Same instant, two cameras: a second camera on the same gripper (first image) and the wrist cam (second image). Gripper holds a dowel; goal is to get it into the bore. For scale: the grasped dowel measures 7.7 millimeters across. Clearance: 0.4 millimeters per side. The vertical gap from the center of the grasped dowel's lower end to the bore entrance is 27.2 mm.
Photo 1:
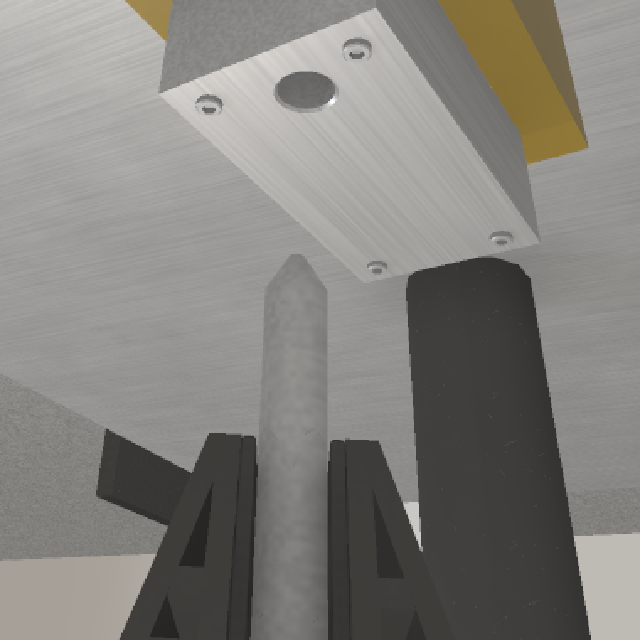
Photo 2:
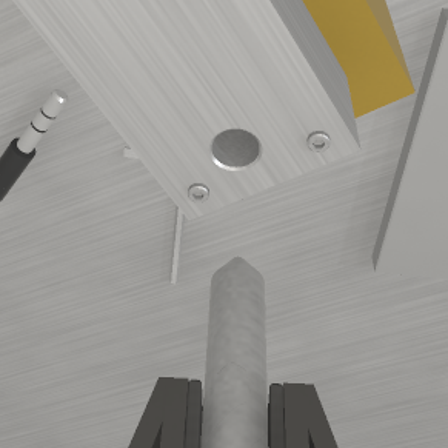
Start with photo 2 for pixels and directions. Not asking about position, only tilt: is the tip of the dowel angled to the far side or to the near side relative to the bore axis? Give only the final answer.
Far side

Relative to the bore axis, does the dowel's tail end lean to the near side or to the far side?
Near side

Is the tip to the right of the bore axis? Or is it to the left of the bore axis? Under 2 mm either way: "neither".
neither

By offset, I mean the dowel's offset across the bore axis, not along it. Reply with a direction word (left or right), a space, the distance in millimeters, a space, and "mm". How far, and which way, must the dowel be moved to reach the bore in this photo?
left 0.9 mm
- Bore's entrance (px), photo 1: (306, 92)
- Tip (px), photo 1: (296, 257)
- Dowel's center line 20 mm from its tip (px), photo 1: (293, 417)
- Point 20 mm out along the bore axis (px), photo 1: (304, 209)
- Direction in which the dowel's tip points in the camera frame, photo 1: [0.06, -0.83, 0.55]
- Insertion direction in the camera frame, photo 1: [0.06, -0.80, 0.60]
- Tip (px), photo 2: (238, 261)
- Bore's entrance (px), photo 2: (235, 150)
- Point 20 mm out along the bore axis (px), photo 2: (233, 228)
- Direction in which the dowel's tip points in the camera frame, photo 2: [0.07, -0.51, 0.85]
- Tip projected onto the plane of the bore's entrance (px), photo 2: (240, 150)
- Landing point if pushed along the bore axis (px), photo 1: (300, 92)

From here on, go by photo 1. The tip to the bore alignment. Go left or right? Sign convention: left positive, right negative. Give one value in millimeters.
-0.9

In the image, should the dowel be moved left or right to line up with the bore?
Right
